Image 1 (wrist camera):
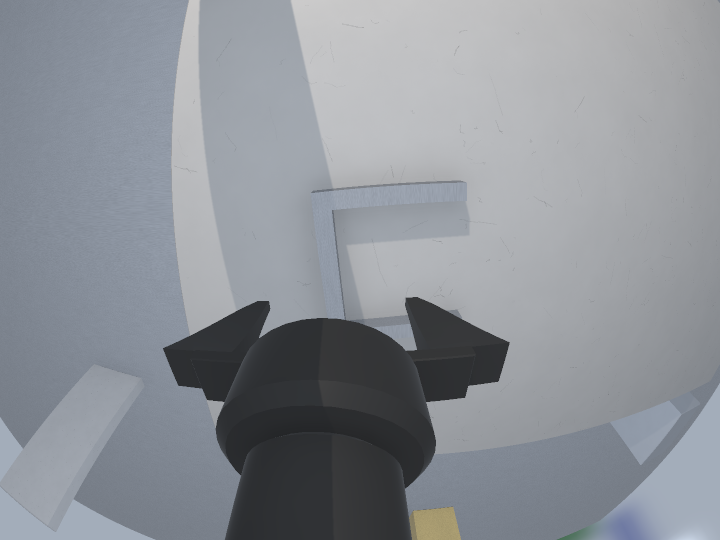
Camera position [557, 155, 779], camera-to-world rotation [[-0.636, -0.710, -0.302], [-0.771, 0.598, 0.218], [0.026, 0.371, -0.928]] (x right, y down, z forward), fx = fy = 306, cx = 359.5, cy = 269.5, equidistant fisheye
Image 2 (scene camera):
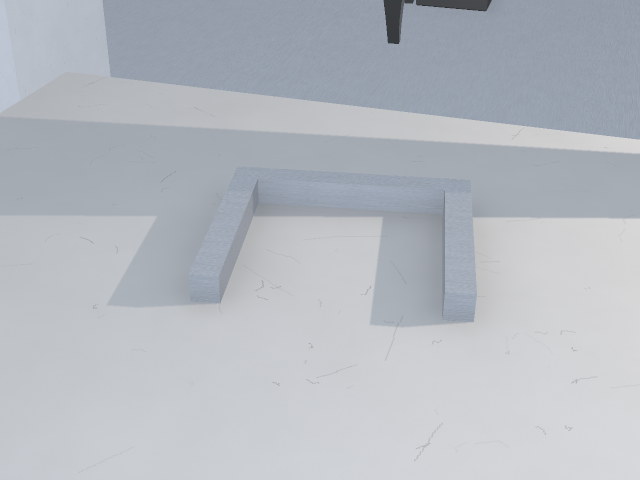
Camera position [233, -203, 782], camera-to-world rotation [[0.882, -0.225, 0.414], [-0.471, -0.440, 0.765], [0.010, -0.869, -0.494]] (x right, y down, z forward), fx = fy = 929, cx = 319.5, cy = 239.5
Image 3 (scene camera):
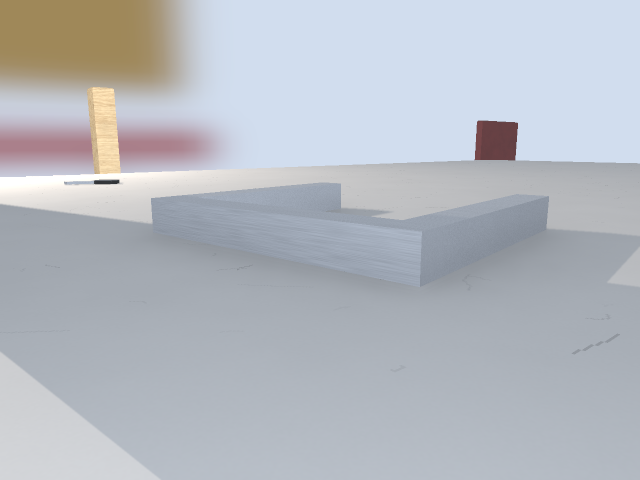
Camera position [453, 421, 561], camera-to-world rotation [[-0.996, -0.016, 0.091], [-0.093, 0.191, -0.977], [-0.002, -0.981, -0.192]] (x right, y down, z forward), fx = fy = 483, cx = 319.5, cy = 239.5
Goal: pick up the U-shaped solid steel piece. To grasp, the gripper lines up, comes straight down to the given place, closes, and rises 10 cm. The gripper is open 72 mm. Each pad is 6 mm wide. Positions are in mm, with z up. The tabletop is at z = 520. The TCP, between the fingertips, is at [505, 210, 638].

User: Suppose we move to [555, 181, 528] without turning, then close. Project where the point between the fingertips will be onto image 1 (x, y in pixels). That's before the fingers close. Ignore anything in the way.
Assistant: [328, 176]

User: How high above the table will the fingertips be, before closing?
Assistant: 8 mm

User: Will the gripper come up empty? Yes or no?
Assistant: Yes

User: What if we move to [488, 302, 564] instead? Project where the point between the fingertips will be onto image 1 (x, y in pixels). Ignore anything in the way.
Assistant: [272, 336]

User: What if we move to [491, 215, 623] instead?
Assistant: [347, 312]

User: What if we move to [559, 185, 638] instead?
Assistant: [301, 193]

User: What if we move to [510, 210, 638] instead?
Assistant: [330, 297]
